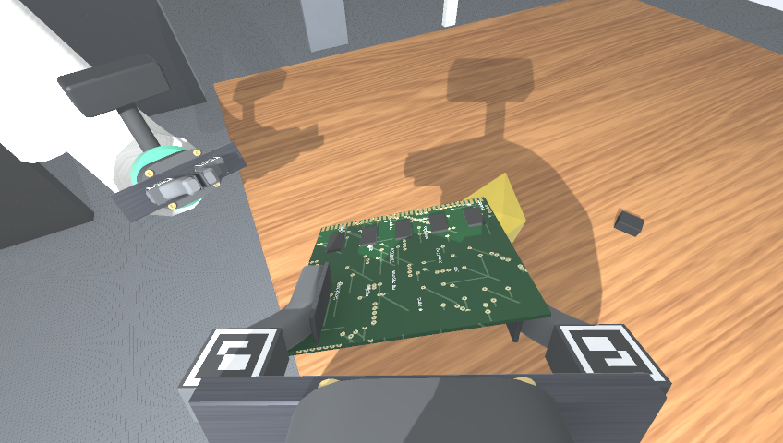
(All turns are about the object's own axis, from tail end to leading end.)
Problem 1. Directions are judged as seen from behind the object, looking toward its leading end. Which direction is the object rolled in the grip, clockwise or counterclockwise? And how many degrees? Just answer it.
Counterclockwise, 11.2 degrees
